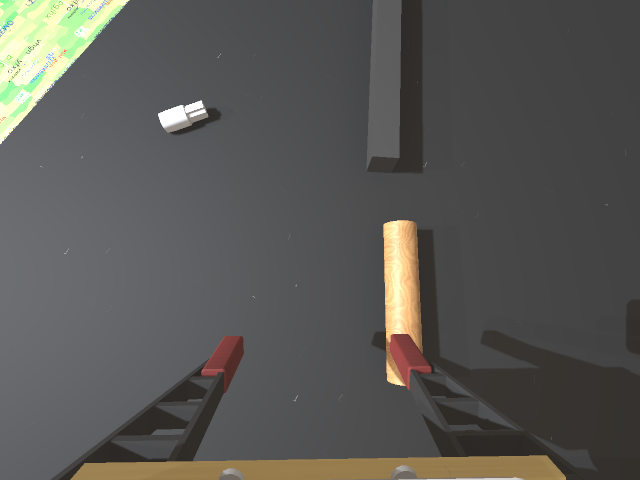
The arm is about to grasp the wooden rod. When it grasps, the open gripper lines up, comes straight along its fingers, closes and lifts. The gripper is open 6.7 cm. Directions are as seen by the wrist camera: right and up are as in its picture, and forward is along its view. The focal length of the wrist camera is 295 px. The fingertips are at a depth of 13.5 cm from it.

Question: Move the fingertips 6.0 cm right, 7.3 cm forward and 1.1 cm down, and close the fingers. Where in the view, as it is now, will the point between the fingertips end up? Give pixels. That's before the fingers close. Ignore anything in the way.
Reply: [402, 323]

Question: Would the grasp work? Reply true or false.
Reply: true

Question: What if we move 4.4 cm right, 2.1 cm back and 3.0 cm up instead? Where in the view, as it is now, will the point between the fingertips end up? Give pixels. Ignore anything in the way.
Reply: [428, 285]

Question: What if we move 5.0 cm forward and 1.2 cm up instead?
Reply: [317, 297]

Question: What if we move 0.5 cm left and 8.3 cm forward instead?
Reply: [310, 304]
